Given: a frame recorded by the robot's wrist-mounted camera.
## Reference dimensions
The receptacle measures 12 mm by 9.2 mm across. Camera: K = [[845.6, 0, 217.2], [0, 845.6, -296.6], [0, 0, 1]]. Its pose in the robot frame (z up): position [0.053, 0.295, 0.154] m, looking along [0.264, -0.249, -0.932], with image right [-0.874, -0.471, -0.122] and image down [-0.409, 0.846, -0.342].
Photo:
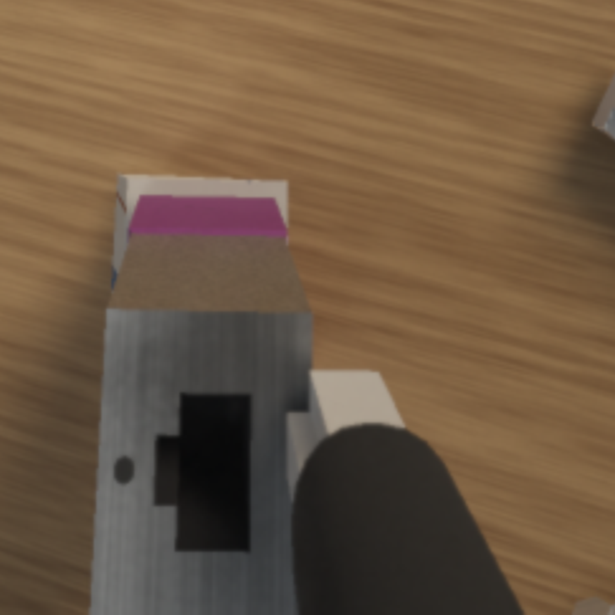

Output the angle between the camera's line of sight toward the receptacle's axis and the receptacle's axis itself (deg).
22°

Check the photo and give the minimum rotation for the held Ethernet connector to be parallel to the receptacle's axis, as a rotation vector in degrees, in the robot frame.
[0, 0, 0]

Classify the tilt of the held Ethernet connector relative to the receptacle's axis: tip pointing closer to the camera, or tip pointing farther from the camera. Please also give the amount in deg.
0°

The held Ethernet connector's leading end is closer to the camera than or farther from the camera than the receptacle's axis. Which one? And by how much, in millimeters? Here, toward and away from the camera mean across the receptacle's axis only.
0 mm

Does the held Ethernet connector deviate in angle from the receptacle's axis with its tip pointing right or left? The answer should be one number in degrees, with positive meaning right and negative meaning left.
0

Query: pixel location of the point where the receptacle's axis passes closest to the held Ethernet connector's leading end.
(214,478)

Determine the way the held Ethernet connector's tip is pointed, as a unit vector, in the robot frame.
[0.12, 0.06, -0.99]

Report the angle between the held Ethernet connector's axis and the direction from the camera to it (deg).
22°

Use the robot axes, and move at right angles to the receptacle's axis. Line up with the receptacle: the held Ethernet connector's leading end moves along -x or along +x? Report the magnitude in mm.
+x, 10 mm

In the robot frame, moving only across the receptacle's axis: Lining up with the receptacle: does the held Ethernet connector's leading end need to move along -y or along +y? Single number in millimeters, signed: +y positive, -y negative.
+8

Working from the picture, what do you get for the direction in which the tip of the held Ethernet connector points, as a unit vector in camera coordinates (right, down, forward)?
[-0.02, 0.34, 0.94]

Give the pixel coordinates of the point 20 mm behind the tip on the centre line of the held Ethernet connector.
(389,578)

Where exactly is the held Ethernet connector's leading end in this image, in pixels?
(345,444)

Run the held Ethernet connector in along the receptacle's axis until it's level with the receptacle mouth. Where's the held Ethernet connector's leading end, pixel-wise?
(343,436)

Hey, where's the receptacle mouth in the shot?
(214,470)

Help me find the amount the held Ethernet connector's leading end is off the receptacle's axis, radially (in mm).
13 mm
